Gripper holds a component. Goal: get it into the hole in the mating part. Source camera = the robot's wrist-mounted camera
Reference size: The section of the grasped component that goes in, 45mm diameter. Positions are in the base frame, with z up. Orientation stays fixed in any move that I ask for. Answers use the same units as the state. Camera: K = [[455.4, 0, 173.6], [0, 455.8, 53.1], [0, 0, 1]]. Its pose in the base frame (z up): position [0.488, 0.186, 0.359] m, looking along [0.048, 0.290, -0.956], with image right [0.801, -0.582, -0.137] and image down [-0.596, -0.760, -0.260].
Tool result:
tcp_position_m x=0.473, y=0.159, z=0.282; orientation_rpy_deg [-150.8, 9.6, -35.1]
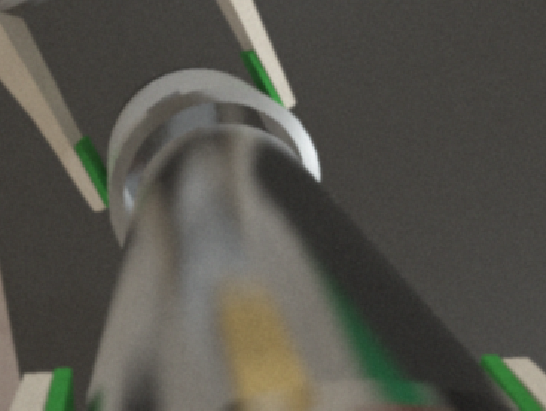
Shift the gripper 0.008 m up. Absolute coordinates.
x=0.473, y=0.159, z=0.290
